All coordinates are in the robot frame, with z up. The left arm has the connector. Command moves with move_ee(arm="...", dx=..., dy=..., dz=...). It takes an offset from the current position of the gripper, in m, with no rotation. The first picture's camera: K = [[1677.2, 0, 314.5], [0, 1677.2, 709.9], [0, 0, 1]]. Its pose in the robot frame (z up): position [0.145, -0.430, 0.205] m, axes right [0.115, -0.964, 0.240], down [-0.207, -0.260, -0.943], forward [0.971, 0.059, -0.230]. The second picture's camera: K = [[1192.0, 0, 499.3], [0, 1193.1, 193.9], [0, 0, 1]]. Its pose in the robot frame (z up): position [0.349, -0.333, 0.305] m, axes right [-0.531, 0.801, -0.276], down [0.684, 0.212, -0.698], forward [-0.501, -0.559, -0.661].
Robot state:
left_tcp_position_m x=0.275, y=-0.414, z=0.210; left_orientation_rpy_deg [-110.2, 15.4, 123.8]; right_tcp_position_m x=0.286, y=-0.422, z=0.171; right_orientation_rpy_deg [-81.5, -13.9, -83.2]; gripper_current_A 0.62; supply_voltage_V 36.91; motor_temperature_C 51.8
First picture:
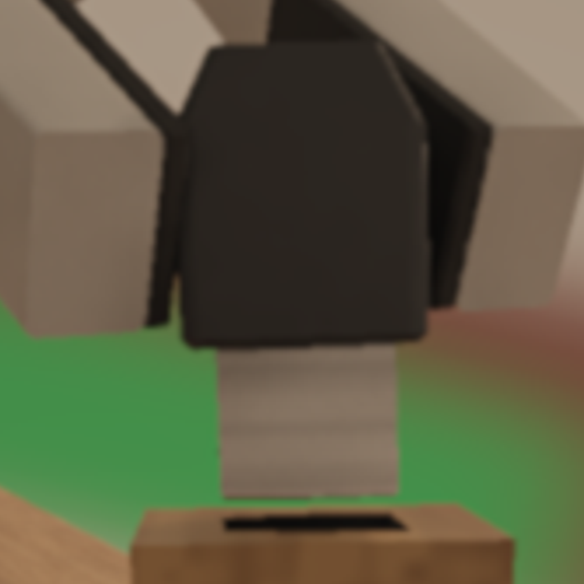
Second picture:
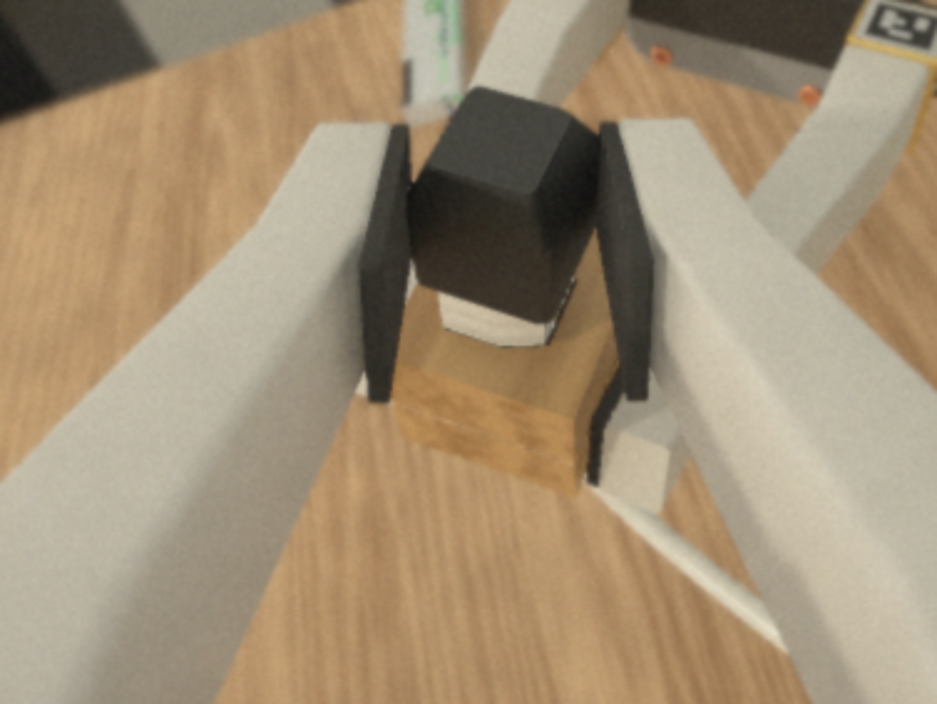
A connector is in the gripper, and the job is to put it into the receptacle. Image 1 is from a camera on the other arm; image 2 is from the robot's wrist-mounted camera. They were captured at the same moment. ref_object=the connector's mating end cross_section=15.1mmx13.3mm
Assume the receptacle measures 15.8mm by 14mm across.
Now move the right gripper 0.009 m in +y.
move_ee(arm="right", dx=0.000, dy=0.009, dz=0.000)
